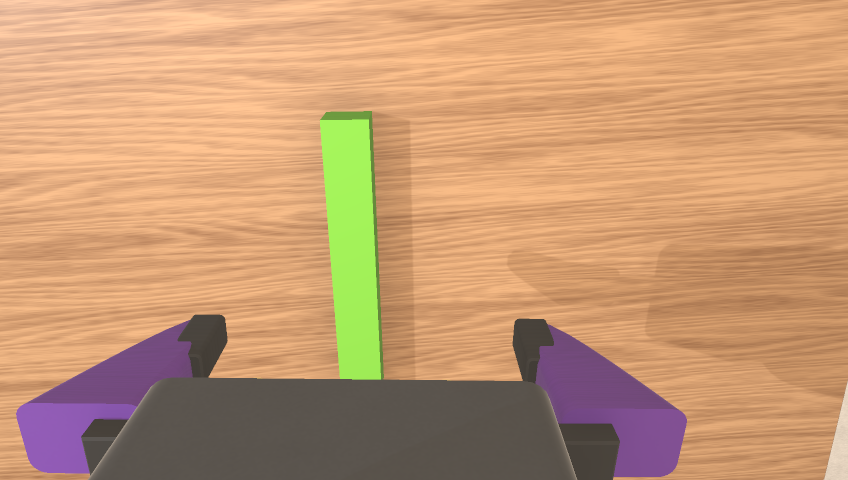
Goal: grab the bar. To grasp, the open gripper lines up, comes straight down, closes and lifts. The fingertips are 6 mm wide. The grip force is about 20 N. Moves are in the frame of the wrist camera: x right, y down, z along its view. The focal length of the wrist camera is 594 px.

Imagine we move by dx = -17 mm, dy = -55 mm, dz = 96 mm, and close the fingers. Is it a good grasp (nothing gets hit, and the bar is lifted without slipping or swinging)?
Yes.

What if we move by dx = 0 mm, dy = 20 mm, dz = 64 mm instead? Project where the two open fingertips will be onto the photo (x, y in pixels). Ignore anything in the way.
(284, 358) and (488, 360)

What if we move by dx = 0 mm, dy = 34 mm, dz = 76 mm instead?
(291, 385) and (484, 387)

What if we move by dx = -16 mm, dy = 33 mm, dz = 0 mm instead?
(167, 453) and (454, 456)
